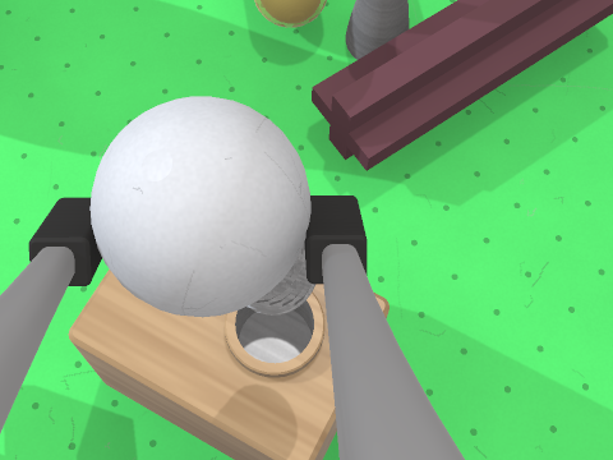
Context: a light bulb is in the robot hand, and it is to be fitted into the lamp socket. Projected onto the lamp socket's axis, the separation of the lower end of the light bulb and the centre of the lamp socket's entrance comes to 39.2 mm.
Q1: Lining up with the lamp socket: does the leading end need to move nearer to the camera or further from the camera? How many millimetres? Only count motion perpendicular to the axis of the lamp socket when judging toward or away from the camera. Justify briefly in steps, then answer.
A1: Leading end at (277, 271), lamp socket at (274, 323)
Gap along the axis ≈ 39.2 mm
Pushed straight in, it lands at (278, 327)
Its miss has a component of 4.9 px nearer to the camera
Scale that way ≈ 4.5 px/mm
Offset = 4.9 / 4.5 = 1.1 mm
Answer: 1.1 mm further
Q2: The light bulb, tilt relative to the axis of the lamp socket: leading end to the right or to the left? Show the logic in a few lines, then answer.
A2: Leading end at (277, 271)
50 mm back along its center line: (166, 174)
If it were straight, that would be at (273, 156)
The difference has a component of 108.1 px to the left
At about 7.26 px/mm, that's 108.1 / 7.26 = 14.9 mm
Its upper end leans asin(14.9 / 50) = 17° that way, so its leading end points to the right
Answer: Right
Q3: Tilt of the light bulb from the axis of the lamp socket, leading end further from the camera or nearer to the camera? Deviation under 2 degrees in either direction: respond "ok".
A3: ok
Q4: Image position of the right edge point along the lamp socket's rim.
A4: (314, 321)
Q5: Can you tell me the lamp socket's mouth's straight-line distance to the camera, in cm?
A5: 21.4 cm
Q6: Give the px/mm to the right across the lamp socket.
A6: 4.5
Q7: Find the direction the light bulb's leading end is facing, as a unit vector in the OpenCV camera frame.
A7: [0.29, 0.43, 0.85]
